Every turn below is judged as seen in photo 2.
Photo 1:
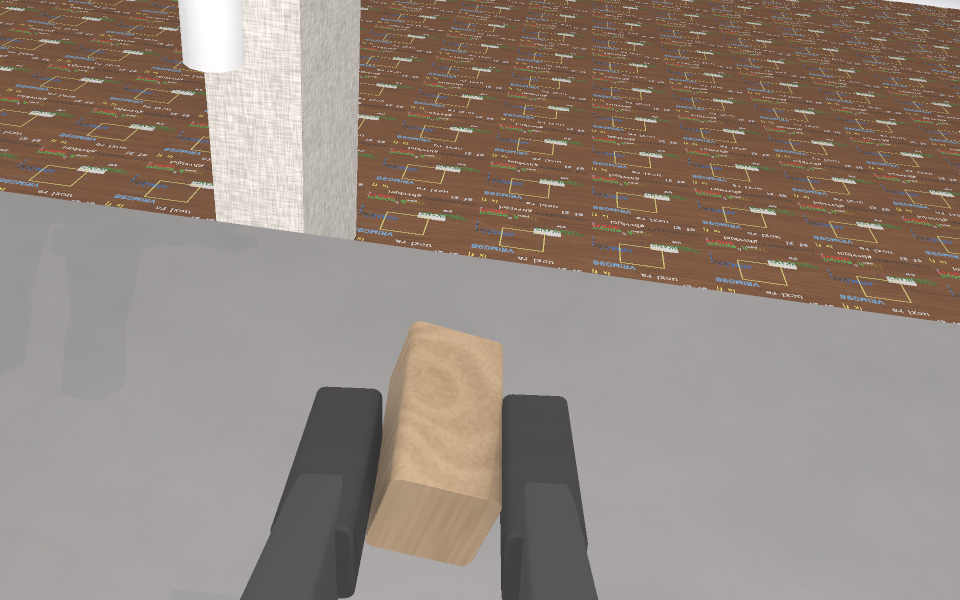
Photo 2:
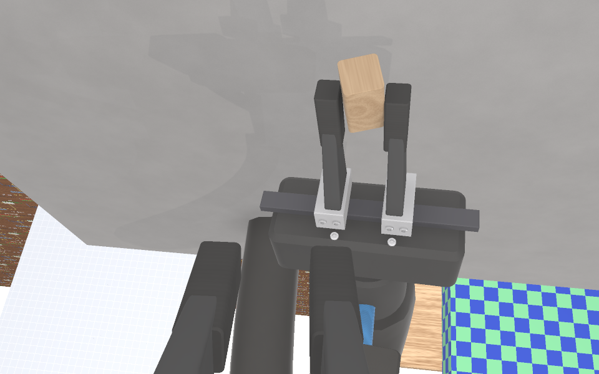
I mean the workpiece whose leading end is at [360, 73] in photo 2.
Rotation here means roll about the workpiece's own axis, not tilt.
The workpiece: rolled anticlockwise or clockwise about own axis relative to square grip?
Anticlockwise

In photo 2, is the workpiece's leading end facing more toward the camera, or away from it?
Toward

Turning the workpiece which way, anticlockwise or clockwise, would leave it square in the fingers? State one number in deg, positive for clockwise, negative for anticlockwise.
17
